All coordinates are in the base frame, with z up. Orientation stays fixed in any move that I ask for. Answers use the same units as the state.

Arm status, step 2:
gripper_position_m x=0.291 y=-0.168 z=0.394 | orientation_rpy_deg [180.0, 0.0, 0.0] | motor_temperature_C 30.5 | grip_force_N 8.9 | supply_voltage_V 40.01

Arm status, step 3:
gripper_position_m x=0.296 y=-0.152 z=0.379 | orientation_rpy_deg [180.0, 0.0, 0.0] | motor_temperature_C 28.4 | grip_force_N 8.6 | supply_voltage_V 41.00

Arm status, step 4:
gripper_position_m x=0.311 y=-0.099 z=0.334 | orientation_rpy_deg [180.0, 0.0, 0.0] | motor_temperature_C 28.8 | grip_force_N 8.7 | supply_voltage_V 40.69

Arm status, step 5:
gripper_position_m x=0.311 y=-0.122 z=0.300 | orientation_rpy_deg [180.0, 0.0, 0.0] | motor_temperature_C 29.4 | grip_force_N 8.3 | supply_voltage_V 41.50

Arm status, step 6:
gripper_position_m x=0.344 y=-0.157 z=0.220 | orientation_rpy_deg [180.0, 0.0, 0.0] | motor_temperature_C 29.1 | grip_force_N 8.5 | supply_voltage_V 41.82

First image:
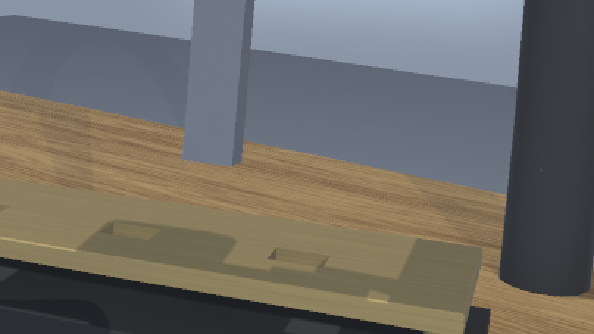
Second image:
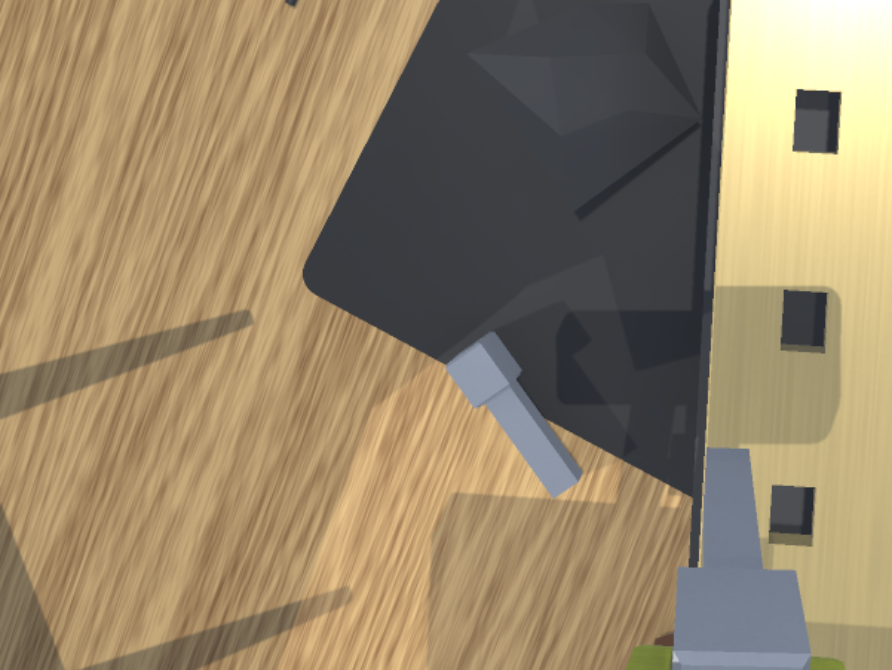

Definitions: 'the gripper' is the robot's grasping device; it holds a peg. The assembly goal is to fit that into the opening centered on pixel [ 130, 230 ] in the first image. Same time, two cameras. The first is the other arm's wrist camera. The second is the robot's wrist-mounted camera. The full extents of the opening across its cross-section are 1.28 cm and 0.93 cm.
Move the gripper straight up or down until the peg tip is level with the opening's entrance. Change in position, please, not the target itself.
x=0.000 y=0.000 z=-0.024
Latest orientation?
[180.0, 0.0, 0.0]
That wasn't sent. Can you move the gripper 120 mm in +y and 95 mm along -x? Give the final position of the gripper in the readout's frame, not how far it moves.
x=0.249 y=-0.037 z=0.220
